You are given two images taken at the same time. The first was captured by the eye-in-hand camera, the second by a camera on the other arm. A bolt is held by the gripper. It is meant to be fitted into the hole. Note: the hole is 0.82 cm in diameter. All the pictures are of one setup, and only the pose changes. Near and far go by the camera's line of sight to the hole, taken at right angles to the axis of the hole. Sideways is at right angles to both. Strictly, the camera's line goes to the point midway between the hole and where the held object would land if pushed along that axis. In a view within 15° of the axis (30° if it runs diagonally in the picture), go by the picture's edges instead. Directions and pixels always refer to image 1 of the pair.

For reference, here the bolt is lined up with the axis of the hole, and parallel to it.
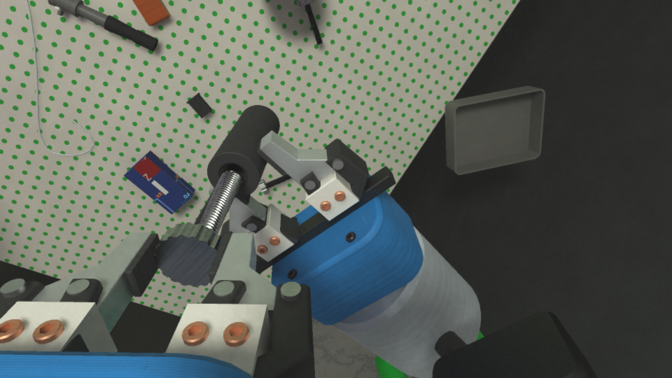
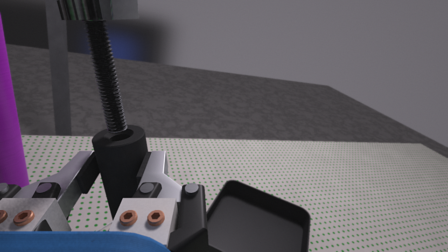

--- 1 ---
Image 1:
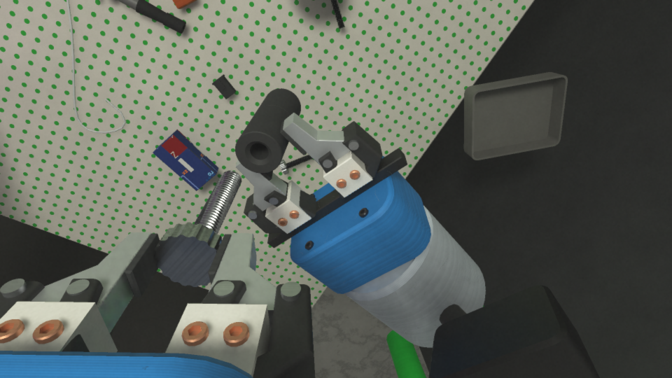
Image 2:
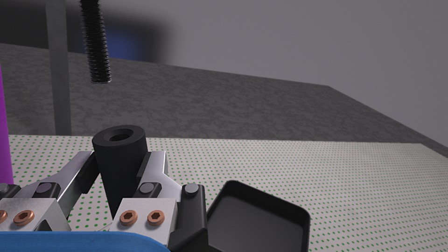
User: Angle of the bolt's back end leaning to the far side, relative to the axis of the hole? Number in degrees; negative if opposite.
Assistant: -3.8
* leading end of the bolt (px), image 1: (231, 178)
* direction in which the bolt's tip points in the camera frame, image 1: [0.02, -0.51, 0.86]

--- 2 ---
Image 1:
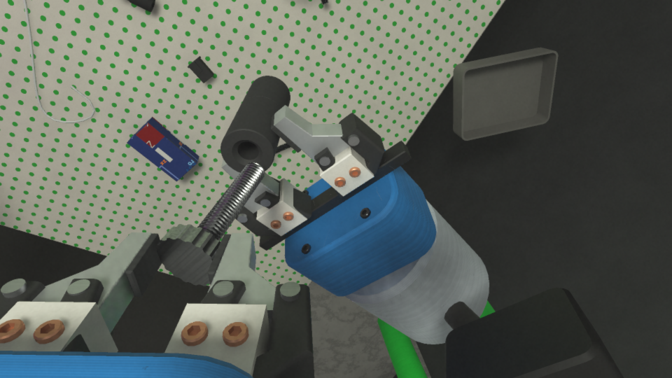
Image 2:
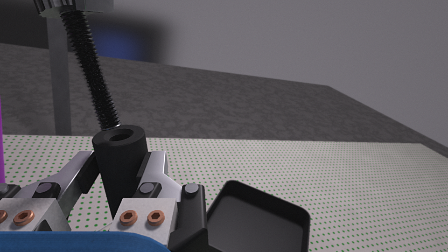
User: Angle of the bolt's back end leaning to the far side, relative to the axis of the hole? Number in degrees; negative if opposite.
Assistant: 5.7
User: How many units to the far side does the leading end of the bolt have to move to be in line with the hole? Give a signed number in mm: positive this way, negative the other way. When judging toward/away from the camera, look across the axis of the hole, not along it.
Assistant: -2
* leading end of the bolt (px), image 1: (255, 170)
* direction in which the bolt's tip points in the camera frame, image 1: [0.24, -0.59, 0.77]
